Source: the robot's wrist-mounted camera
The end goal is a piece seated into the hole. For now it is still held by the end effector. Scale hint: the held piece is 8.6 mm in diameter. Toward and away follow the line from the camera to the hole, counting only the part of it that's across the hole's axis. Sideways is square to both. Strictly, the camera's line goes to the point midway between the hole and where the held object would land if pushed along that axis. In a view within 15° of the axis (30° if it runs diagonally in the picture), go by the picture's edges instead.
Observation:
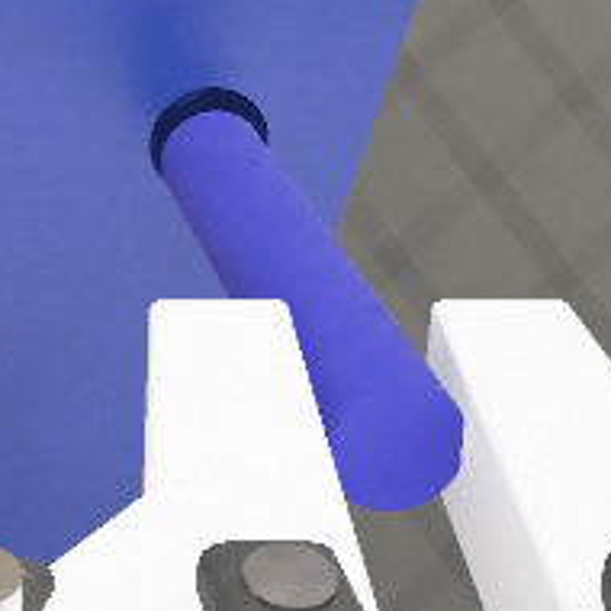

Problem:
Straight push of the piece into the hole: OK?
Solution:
Not yet. Swing the piece's back end 3° to the left, pivoting on its tip. Move the piece 1.9 mm further from the camera. Then guide it straight in.

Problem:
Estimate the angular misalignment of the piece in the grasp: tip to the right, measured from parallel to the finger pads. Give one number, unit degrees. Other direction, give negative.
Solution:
-7
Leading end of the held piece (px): (212, 160)
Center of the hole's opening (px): (209, 143)
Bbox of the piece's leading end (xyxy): [161, 111, 262, 208]
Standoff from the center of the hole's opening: 6.6 mm
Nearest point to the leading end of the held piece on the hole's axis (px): (225, 176)
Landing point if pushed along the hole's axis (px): (195, 127)
